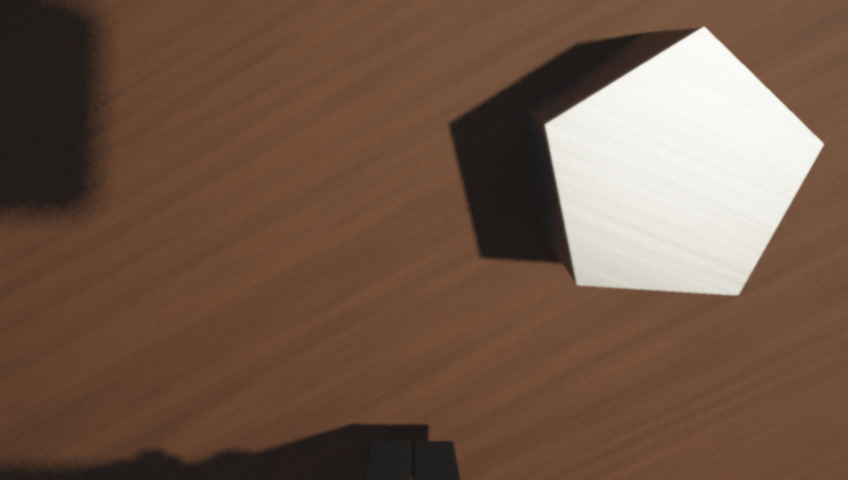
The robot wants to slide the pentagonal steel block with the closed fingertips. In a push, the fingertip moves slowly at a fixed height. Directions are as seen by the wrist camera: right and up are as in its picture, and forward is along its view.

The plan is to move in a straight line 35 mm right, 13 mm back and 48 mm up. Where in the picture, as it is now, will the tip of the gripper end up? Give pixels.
(605, 221)

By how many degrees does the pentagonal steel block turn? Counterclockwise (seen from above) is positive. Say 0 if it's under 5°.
0
